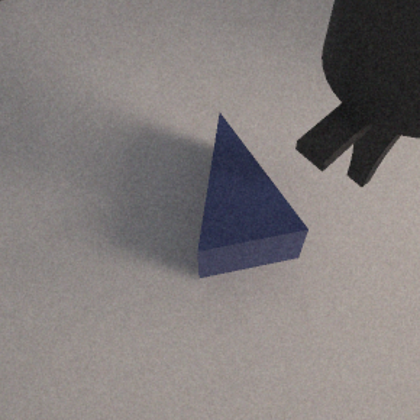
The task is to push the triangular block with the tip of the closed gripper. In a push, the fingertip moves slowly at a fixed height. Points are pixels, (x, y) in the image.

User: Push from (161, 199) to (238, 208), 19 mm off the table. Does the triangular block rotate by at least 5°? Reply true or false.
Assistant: false
